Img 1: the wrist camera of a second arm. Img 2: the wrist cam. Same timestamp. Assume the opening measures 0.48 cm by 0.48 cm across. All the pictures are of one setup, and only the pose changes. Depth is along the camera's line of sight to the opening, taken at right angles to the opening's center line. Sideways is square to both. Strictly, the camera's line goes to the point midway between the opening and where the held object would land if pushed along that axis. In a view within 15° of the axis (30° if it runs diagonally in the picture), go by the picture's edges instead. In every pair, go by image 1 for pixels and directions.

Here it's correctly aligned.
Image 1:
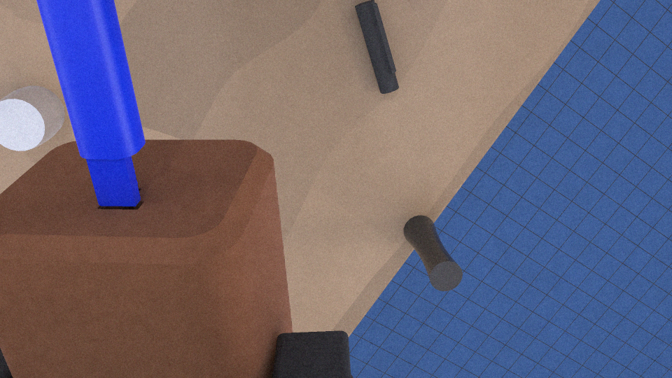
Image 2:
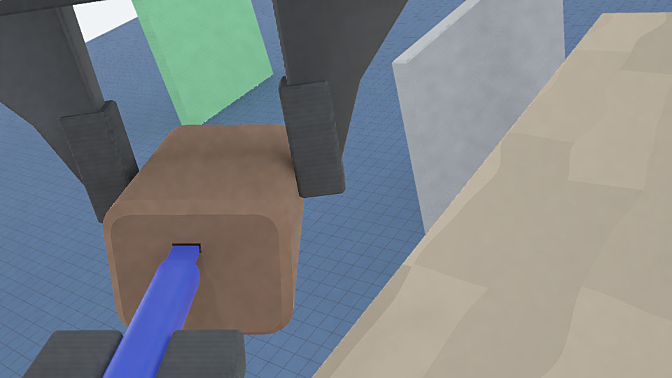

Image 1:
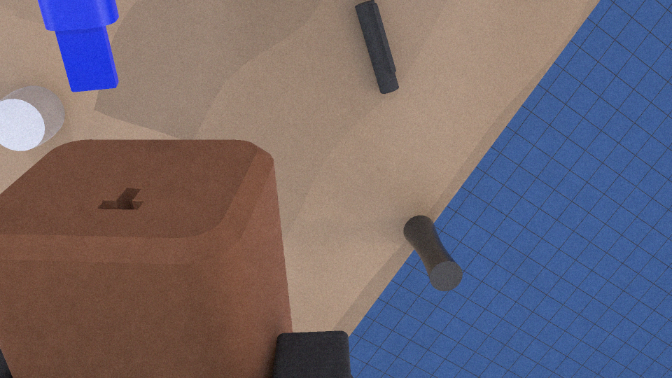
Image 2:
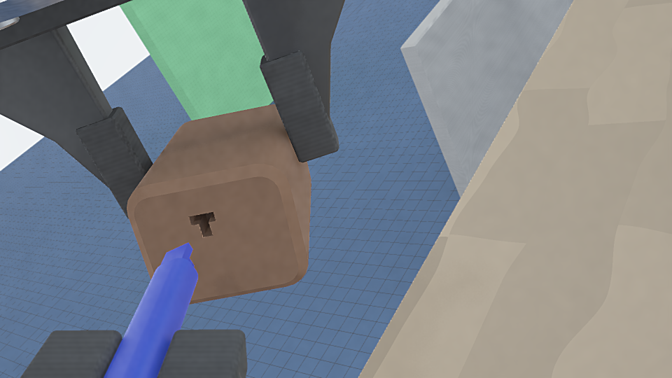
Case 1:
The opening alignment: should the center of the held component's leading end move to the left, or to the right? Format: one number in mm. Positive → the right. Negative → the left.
-0.1

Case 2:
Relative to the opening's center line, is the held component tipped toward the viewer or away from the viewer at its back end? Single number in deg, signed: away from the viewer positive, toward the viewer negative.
0

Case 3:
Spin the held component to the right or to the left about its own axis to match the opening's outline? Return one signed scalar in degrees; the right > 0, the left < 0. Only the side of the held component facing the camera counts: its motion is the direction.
-15

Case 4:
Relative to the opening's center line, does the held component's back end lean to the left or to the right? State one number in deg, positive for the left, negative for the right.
0

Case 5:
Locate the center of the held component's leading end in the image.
(98, 83)

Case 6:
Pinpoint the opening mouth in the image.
(125, 198)
